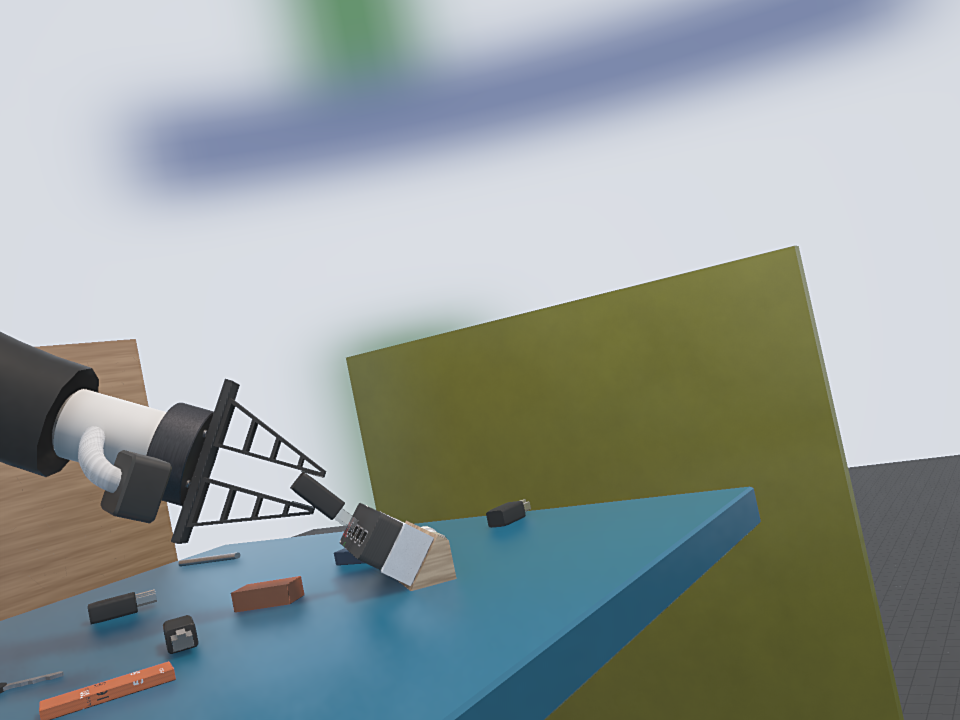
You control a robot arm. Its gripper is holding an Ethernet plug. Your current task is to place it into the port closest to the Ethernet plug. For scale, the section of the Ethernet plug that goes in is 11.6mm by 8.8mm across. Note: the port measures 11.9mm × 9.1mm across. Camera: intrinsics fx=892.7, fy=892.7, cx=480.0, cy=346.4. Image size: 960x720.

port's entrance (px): (359,533)
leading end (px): (354,524)
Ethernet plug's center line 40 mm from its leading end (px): (307,488)
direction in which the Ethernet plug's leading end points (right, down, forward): [0.76, 0.63, 0.17]
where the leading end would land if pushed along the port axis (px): (362,527)
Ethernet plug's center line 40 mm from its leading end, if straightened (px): (301,498)
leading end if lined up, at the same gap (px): (351,530)

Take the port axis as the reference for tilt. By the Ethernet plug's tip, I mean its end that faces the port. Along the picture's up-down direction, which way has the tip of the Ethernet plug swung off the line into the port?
Downward
